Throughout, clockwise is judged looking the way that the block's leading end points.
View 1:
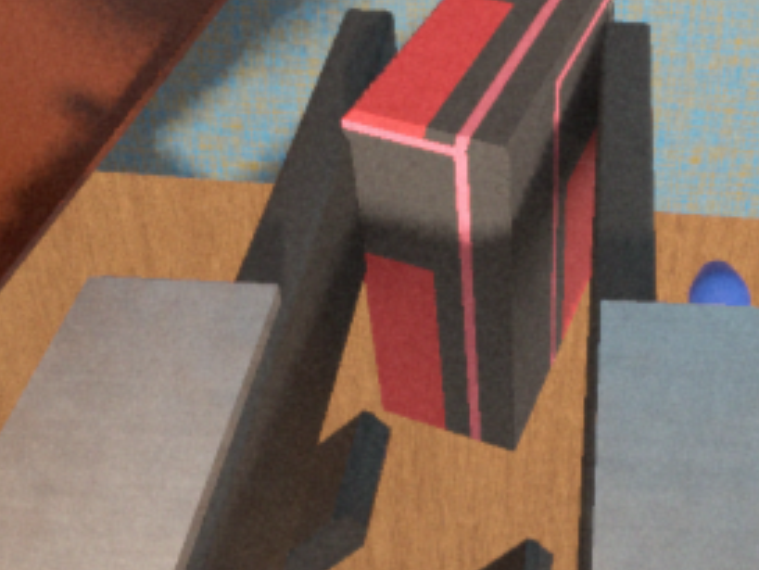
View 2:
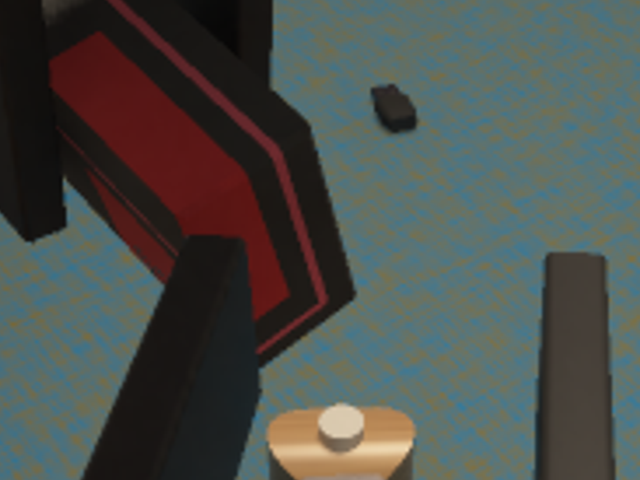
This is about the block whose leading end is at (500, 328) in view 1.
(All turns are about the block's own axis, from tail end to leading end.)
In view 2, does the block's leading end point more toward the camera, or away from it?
Toward

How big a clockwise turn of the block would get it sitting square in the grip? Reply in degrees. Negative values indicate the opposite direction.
-16
